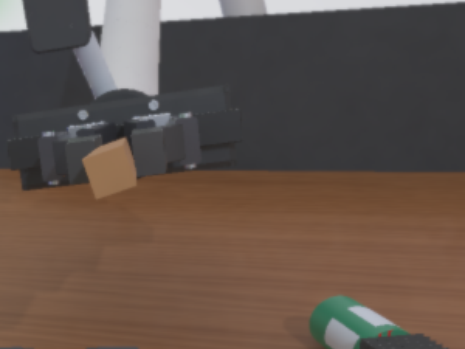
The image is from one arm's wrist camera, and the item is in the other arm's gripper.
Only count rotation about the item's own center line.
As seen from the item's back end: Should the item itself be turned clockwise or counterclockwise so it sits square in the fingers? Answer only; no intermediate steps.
counterclockwise
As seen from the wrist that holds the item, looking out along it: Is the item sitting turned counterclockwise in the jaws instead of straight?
no
